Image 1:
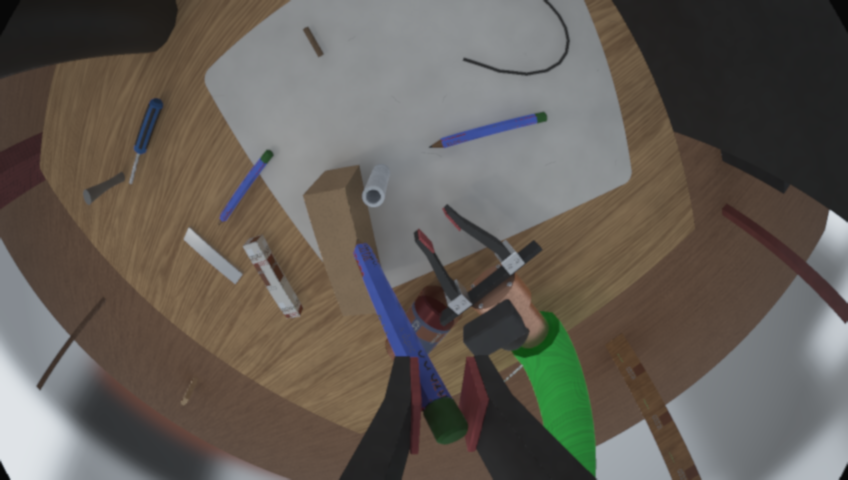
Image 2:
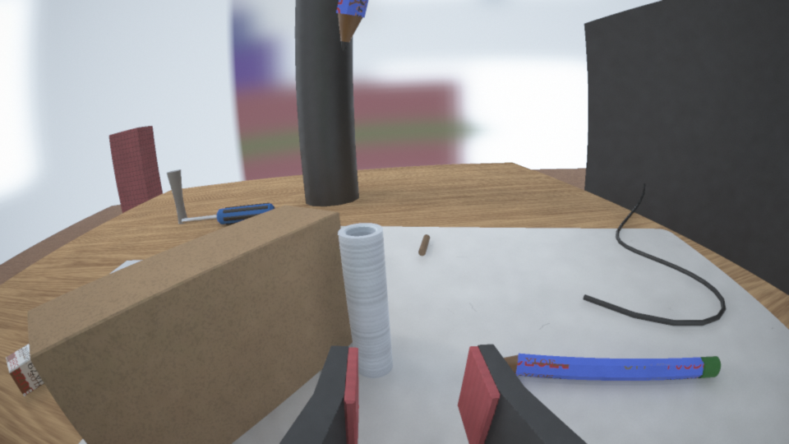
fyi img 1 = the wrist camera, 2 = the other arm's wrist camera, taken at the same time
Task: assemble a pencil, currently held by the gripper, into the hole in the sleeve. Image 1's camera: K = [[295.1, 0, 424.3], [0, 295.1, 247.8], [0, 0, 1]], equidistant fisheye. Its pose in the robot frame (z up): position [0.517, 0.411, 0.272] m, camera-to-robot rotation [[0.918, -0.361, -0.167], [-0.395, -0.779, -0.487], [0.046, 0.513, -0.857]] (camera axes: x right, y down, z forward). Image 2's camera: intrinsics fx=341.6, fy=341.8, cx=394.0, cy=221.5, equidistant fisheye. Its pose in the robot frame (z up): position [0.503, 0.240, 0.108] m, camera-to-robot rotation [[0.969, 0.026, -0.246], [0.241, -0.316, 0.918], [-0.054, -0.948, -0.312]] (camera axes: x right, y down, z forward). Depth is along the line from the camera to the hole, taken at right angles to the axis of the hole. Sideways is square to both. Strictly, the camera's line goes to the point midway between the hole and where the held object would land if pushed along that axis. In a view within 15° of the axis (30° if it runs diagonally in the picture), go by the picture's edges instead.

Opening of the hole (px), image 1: (373, 196)
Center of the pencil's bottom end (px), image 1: (357, 239)
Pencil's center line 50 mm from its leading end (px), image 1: (382, 295)
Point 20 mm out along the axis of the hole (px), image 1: (370, 207)
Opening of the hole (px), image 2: (360, 230)
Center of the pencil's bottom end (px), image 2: (343, 50)
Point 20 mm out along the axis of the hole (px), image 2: (355, 177)
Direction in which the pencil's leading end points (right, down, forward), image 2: [-0.22, 0.83, 0.51]
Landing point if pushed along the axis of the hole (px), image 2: (356, 229)
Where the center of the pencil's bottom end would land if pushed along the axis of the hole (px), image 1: (371, 197)

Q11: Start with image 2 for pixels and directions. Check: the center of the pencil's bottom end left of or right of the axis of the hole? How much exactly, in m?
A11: Left, 0.0014 m

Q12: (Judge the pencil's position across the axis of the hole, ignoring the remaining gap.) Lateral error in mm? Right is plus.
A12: -1.4 mm

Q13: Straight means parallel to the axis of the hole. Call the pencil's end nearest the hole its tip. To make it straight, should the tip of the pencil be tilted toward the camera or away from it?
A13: The tip should be tilted 15° toward the camera.

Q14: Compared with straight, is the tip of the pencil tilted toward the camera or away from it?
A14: The tip is tilted 15° away from the camera.

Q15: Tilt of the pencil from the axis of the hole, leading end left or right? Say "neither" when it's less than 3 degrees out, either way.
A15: Left

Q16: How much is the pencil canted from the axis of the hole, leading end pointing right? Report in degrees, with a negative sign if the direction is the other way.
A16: -14

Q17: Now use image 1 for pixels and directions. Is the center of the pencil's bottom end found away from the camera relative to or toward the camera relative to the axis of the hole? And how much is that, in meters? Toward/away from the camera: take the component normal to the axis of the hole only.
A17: Away, 0.0008 m

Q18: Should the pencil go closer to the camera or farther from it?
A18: Closer

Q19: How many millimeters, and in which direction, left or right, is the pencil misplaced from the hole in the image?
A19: 1.5 mm, left

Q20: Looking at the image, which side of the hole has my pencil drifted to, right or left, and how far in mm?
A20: Left, 1.5 mm
